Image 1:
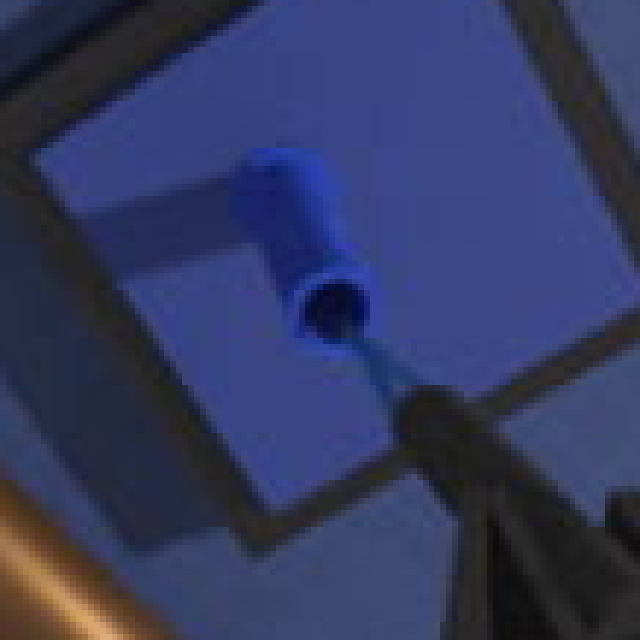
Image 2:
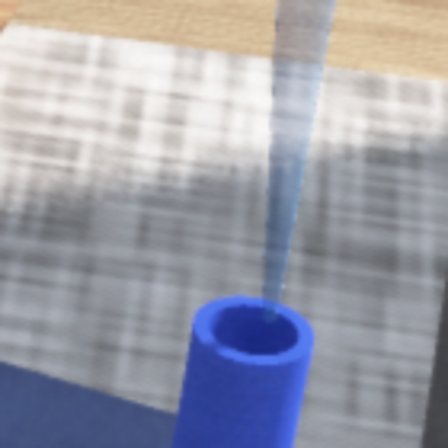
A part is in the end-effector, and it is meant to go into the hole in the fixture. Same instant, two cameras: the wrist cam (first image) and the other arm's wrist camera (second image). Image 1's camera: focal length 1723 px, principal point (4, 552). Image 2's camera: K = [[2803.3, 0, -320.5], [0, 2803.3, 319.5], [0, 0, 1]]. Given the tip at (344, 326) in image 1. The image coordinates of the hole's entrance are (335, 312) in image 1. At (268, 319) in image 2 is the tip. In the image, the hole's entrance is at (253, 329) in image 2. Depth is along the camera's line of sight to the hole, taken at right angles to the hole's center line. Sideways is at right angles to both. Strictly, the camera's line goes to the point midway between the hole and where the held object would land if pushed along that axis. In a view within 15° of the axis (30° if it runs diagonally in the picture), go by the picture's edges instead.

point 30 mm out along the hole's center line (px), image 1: (374, 399)
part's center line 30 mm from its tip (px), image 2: (299, 55)
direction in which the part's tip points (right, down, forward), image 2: [-0.02, 0.91, 0.41]
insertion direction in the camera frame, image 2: [-0.04, 0.83, 0.56]
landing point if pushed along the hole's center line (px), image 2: (265, 336)
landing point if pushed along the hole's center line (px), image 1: (341, 321)

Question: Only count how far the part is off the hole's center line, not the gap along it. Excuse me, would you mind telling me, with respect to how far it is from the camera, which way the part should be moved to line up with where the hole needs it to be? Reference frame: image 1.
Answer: Nearer the camera

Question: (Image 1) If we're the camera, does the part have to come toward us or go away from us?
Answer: toward us

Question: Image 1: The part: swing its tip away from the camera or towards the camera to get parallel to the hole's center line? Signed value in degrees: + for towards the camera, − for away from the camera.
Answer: +9

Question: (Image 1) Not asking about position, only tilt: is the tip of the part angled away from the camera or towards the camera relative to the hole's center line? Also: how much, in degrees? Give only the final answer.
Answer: away, 9°

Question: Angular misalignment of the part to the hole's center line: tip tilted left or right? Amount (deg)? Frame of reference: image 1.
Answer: left, 5°

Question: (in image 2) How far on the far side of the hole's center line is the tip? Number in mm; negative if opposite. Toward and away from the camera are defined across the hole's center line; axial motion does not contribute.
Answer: -0.8

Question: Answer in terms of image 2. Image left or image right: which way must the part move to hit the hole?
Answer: Image left

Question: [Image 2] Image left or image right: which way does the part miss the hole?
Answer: Image right
